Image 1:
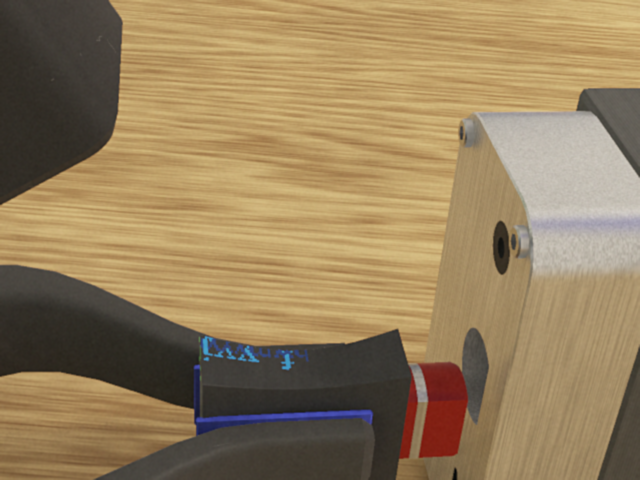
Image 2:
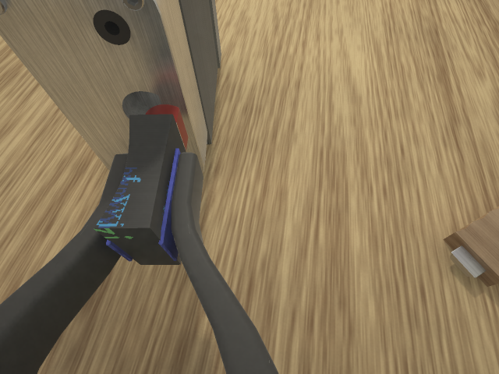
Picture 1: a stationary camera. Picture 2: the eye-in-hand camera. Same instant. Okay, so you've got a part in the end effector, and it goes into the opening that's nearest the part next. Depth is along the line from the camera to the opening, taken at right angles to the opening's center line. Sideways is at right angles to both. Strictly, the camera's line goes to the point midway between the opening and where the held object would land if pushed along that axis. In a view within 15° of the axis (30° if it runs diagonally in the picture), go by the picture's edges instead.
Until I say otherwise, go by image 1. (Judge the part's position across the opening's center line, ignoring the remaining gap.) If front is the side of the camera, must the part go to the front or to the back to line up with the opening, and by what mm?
To the back, 6.3 mm.
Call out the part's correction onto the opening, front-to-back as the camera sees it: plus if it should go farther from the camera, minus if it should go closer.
+6.3 mm
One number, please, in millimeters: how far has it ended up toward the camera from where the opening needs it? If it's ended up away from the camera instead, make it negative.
+6.3 mm
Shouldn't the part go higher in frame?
Yes
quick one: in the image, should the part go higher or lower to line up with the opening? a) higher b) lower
a
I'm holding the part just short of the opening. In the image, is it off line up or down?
down
